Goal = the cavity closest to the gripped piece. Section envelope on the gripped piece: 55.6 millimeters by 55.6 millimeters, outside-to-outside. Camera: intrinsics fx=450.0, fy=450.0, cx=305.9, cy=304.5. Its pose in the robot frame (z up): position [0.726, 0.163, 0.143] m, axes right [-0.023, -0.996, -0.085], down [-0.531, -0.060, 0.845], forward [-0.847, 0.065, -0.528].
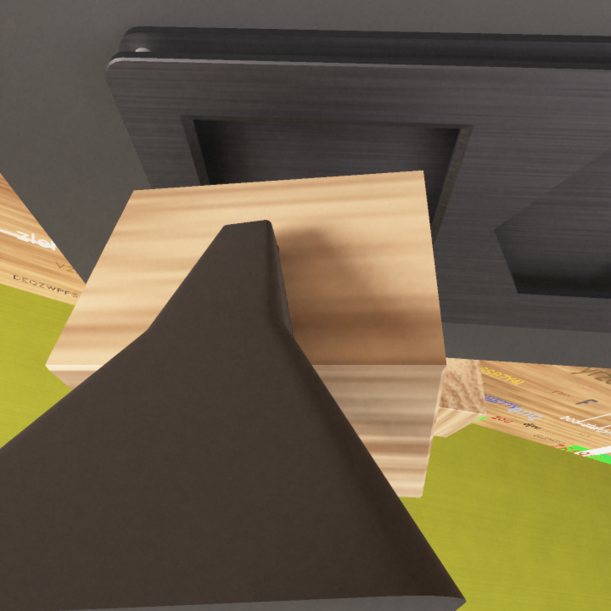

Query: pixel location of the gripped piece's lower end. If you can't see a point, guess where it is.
(295, 277)

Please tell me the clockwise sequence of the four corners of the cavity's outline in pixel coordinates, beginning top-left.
(191, 123), (462, 132), (412, 288), (233, 278)

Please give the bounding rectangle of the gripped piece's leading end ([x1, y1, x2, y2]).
[138, 171, 419, 342]

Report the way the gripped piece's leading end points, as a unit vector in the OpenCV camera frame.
[0.09, -0.79, 0.61]

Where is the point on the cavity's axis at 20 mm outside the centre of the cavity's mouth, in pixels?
(317, 282)

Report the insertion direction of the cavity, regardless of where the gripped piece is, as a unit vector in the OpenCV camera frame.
[0.09, -0.85, 0.53]

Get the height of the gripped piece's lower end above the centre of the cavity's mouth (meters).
0.0212 m

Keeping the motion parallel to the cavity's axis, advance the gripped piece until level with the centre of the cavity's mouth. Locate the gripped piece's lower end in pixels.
(303, 211)

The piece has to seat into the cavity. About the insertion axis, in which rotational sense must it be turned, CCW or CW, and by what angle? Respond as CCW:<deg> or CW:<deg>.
CW:7.5

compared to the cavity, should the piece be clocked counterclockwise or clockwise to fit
clockwise

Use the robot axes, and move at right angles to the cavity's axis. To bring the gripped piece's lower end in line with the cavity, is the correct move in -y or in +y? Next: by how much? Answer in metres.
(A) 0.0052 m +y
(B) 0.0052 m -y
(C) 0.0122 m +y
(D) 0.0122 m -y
B

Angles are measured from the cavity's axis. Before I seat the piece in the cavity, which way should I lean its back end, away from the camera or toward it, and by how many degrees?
Away from the camera, by 5.9 degrees.

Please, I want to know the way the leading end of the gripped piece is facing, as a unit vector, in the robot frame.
[-0.10, 0.00, -0.99]

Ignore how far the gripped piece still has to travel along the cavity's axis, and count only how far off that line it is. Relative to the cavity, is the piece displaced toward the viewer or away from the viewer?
Toward the viewer

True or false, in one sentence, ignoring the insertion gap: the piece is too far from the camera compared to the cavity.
False, it is not too far from the camera.

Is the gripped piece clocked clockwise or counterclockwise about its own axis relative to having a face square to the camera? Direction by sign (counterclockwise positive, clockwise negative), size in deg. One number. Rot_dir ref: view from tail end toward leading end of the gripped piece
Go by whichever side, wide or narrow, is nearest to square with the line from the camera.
14.5

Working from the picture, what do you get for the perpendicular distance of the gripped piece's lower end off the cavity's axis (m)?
0.0062 m
